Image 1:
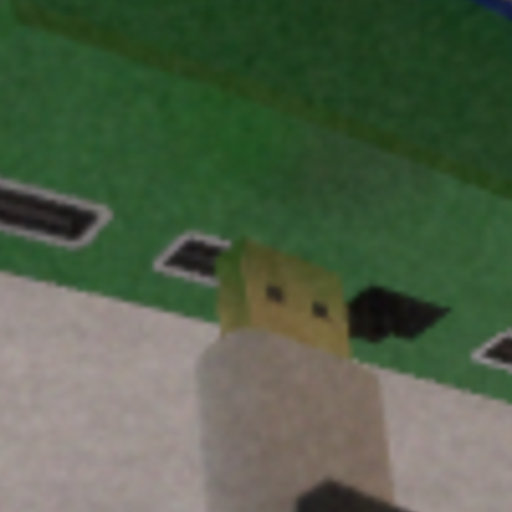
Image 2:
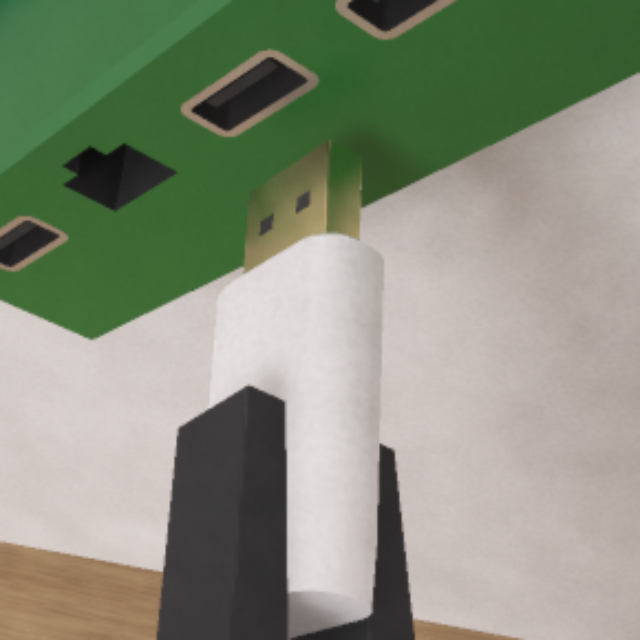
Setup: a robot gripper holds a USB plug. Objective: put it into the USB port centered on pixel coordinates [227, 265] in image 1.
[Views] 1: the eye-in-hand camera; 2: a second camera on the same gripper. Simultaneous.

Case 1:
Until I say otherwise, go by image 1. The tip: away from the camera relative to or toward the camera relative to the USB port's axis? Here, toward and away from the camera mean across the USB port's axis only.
Toward
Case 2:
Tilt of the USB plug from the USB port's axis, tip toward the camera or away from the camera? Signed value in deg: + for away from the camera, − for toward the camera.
3
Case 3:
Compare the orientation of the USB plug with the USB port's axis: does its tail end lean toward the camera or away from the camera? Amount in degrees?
Toward, 3°
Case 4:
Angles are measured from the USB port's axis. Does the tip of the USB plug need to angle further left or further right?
Further left
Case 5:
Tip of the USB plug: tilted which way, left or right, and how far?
4° to the right
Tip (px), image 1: (278, 266)
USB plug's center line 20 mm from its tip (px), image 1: (296, 446)
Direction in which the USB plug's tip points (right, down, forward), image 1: [-0.03, -0.91, 0.41]
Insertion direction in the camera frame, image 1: [-0.11, -0.92, 0.37]
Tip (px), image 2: (304, 175)
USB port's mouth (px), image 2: (247, 95)
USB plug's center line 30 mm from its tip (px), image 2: (289, 447)
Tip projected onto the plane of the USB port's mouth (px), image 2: (310, 129)
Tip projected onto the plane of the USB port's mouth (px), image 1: (269, 221)
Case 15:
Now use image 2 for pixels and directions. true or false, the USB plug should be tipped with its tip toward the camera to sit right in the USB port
true
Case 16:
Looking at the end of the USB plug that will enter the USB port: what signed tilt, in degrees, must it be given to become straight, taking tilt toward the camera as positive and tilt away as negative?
4°
